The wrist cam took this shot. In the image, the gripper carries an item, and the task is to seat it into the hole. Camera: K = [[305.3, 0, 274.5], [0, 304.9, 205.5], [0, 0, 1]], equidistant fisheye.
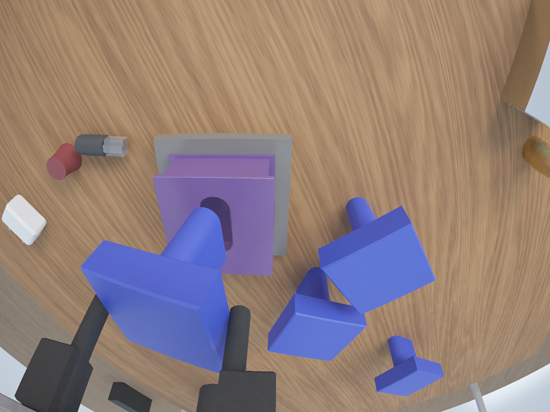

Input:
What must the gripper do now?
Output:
Swing the item's tail end 12.0 degrees to the right and 7.4 degrees nearer to the camera, pivoting on its leading end. Move the item 2.1 mm to the right and 4.9 mm further from the camera. Then push it straight in.
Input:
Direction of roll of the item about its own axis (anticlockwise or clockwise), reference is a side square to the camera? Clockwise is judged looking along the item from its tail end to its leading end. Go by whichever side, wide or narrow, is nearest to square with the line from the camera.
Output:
Anticlockwise
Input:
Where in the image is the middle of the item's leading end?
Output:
(209, 237)
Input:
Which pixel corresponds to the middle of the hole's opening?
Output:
(216, 227)
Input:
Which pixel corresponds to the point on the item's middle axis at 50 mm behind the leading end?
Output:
(163, 313)
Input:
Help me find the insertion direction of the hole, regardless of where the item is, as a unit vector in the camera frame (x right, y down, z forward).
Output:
[0.02, -0.55, 0.83]
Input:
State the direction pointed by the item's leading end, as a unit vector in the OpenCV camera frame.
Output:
[0.26, -0.58, 0.78]
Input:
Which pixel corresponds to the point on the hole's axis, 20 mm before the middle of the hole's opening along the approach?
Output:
(209, 250)
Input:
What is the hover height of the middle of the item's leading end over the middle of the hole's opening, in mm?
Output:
15.5 mm
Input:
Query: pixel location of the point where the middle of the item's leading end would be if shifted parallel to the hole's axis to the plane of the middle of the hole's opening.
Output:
(214, 219)
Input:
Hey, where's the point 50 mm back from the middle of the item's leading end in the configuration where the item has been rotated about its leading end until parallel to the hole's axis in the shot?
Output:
(187, 315)
